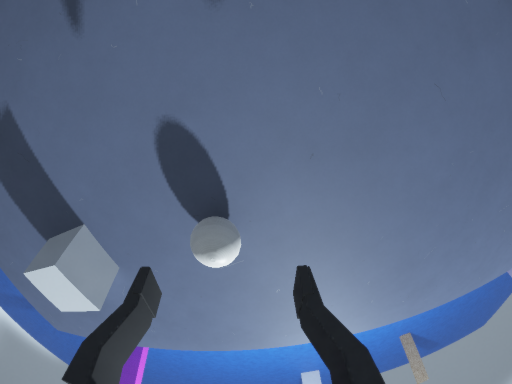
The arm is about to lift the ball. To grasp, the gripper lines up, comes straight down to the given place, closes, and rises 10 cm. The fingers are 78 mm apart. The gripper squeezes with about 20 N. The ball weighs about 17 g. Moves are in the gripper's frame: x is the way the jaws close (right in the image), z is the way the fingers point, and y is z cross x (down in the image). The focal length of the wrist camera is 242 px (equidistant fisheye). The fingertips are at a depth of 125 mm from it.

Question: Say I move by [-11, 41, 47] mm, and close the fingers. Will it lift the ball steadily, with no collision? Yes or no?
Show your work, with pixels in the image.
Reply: Open fingertips: [173, 268] and [267, 268]
Their height above the table: 22 mm
Way in: clear.
The fingers overlap it by 6 mm from their tips.
They meet a corner or a slope.
That's too steep for friction to hold.
Answer: No

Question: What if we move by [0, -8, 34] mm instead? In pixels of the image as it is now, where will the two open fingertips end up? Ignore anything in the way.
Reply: [167, 232] and [287, 230]

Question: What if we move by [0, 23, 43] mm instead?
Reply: [179, 256] and [283, 254]

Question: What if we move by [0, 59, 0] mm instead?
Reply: [180, 329] and [286, 329]

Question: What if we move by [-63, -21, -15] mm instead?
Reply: [49, 265] and [165, 279]

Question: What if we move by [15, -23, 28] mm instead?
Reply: [182, 220] and [314, 216]
